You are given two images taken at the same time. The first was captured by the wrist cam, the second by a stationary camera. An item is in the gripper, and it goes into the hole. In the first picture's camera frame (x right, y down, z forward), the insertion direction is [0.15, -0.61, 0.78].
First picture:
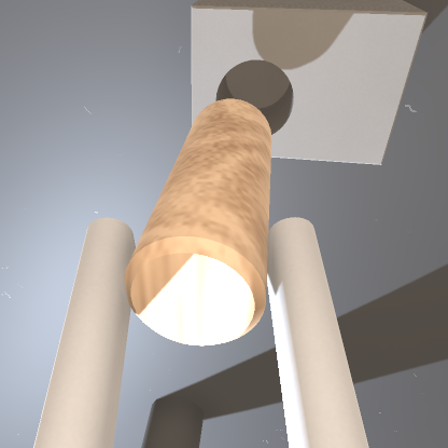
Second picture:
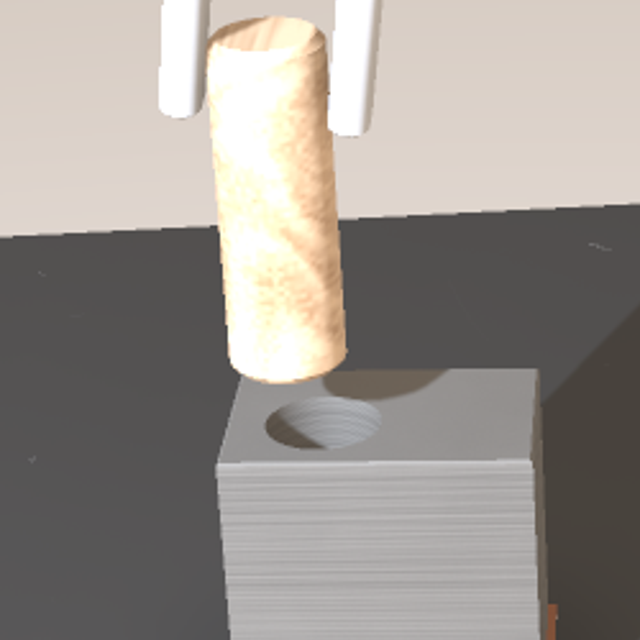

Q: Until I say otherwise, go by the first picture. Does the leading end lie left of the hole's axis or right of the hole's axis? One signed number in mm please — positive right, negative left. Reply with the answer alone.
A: -5.4

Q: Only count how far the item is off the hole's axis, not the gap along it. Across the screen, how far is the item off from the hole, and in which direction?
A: 5.4 mm to the left

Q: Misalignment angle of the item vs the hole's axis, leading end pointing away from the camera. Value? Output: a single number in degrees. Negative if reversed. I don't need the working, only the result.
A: 0.0

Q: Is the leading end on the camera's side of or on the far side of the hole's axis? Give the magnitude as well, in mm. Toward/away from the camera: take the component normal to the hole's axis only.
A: Far side, 7.3 mm
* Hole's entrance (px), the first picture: (254, 102)
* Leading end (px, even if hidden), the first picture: (231, 138)
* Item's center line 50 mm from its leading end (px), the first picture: (212, 217)
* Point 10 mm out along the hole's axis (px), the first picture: (252, 111)
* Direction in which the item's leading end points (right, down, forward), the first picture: [0.15, -0.61, 0.78]
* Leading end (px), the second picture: (288, 362)
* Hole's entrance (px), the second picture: (323, 422)
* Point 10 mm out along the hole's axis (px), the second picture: (320, 384)
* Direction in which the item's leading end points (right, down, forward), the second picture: [0.06, 0.92, 0.38]
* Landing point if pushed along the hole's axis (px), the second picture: (294, 435)
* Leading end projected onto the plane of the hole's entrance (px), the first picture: (235, 119)
